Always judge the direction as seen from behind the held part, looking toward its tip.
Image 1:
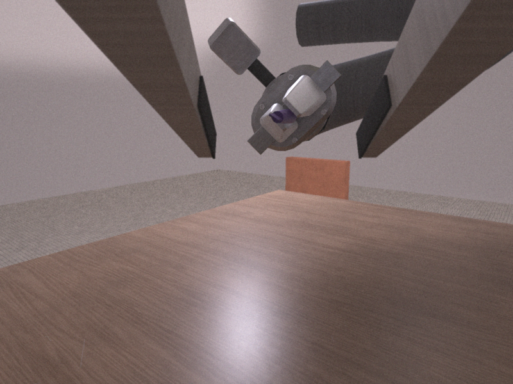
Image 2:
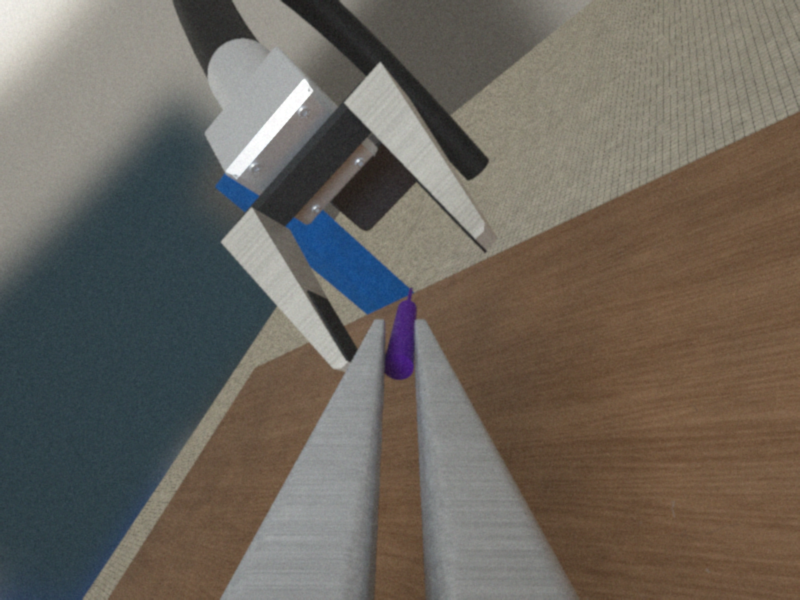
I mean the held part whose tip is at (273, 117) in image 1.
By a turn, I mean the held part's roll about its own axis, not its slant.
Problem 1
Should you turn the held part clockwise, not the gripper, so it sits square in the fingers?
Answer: no
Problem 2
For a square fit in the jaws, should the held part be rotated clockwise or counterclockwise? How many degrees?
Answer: counterclockwise, 11°
